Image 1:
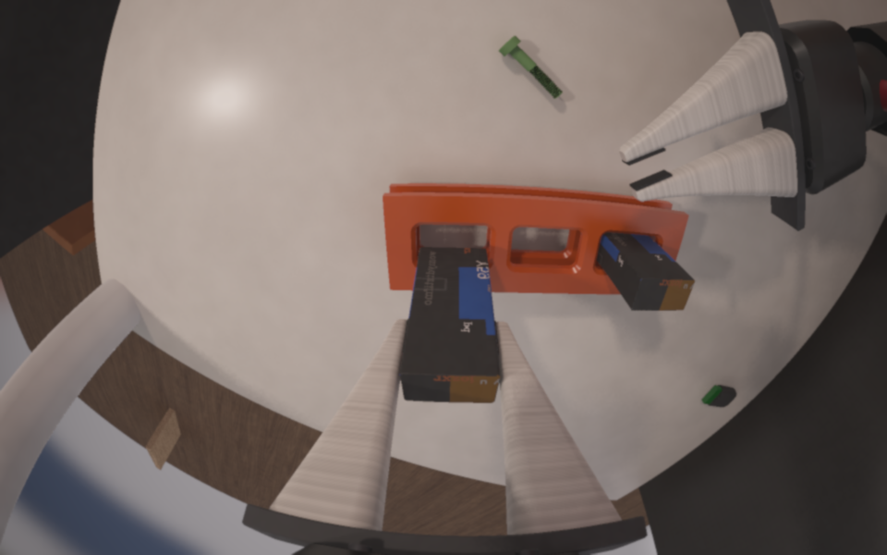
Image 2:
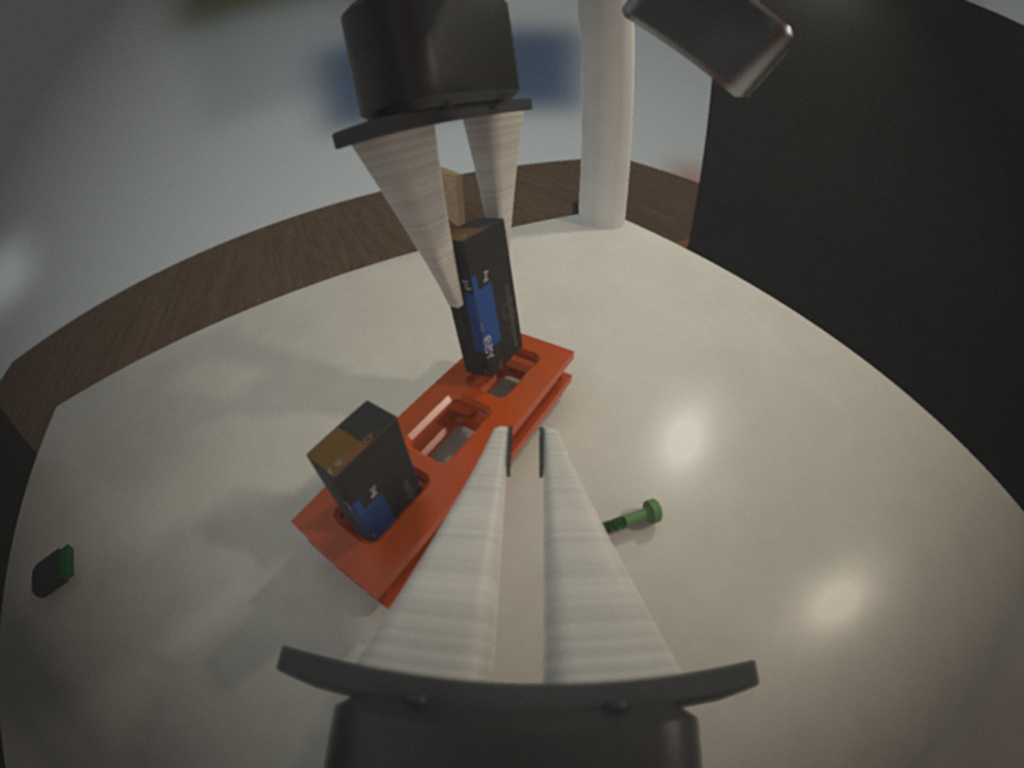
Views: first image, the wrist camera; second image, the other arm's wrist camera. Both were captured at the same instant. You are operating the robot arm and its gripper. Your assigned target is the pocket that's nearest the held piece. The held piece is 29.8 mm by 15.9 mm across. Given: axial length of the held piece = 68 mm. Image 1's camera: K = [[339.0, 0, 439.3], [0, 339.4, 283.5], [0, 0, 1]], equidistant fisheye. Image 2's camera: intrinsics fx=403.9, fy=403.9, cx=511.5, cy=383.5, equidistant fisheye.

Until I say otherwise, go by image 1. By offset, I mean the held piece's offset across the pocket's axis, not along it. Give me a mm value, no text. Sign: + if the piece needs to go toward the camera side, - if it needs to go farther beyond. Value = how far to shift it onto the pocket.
5.0

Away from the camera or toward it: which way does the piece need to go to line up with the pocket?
toward

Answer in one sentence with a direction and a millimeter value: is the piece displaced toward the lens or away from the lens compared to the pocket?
It is displaced 5.0 mm away from the lens.

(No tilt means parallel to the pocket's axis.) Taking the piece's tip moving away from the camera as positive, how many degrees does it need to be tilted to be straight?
7.6°

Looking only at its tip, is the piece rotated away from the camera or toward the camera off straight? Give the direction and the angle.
Toward the camera, 7.6°
